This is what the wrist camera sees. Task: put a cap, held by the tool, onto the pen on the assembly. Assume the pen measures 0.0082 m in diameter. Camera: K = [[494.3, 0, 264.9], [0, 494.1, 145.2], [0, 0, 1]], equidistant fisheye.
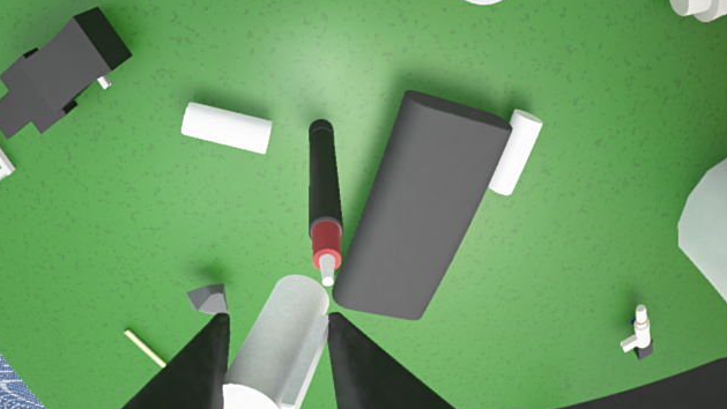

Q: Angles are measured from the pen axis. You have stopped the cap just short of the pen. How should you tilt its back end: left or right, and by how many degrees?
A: Right, 16°
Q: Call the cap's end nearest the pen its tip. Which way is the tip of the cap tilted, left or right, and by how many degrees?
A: Right, 16 degrees
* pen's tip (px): (327, 281)
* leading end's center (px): (301, 296)
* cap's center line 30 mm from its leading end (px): (255, 390)
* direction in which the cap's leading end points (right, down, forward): [0.35, -0.39, 0.85]
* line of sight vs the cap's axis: 44°
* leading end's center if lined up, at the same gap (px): (328, 295)
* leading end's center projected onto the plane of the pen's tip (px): (302, 282)
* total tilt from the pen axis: 16°
